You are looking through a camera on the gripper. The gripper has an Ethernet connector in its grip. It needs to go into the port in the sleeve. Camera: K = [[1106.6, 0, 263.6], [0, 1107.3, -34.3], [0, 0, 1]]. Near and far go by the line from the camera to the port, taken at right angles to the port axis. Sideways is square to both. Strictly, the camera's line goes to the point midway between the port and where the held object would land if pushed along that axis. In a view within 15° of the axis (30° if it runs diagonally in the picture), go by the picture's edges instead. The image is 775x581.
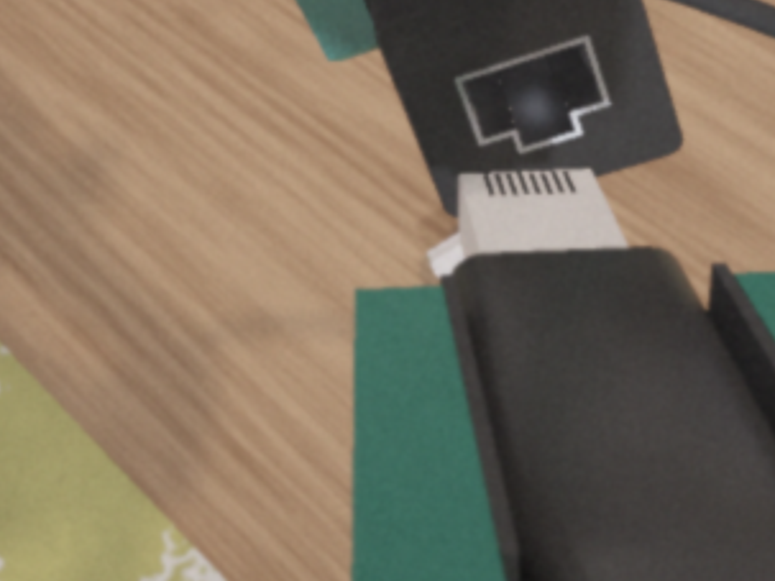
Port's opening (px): (532, 91)
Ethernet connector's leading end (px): (523, 202)
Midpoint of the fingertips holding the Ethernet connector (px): (579, 331)
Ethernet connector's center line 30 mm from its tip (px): (615, 454)
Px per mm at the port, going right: 10.8
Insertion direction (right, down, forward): [0.03, -0.40, 0.92]
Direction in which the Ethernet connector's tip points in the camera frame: [0.02, -0.34, 0.94]
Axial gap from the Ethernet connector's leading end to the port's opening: 8.0 mm
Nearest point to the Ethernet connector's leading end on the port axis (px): (549, 137)
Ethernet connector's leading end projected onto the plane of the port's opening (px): (508, 153)
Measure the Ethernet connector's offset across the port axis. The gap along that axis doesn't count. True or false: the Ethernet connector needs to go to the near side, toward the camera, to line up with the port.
True
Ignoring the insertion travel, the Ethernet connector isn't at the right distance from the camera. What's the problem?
It's too far from the camera.
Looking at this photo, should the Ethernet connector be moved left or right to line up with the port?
It should be moved right.
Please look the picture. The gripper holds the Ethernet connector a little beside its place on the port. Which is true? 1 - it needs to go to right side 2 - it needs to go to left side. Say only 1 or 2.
1
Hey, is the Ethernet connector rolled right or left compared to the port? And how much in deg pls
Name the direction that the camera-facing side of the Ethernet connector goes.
Right, 18 degrees
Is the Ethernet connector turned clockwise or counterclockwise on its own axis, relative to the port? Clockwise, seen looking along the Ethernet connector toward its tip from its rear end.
Clockwise
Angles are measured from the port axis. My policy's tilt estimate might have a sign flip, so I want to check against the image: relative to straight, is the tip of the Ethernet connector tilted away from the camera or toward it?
The tip is tilted away from the camera.
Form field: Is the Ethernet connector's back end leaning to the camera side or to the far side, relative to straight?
The back end leans 3° to the camera side.
